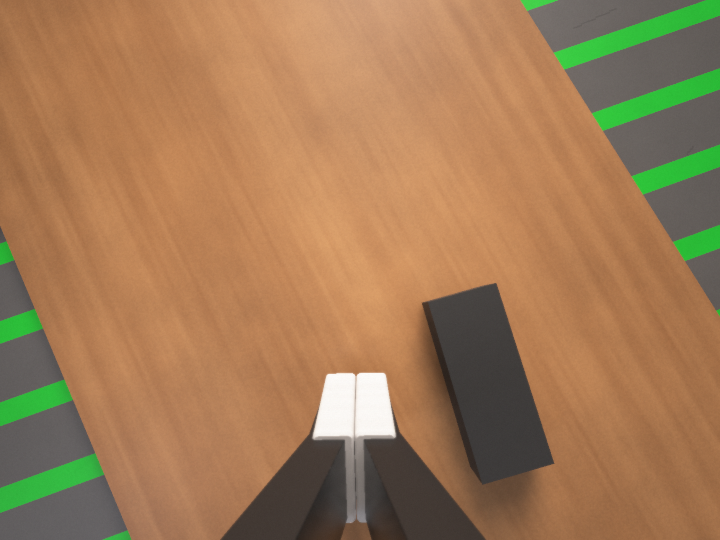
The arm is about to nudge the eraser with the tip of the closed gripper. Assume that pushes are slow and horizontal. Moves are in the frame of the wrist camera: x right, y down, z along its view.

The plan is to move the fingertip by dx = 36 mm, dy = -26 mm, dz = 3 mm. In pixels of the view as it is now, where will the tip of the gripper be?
(466, 324)

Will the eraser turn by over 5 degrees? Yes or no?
Yes

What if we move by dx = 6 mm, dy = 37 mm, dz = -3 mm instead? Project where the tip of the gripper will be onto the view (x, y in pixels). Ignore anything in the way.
(374, 531)

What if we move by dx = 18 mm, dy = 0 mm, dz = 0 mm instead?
(413, 407)

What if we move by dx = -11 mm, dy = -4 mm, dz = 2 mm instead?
(323, 391)

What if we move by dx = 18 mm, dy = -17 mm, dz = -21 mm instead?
(425, 373)
